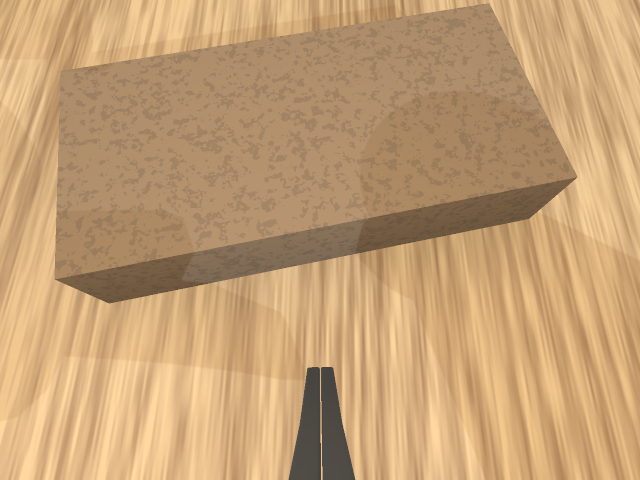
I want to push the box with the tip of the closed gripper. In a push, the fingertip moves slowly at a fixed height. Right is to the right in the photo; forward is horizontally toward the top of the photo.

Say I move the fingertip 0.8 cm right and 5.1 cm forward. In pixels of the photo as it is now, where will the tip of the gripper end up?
[352, 158]

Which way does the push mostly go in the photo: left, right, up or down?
up

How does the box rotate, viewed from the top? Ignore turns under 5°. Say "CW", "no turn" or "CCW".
CCW
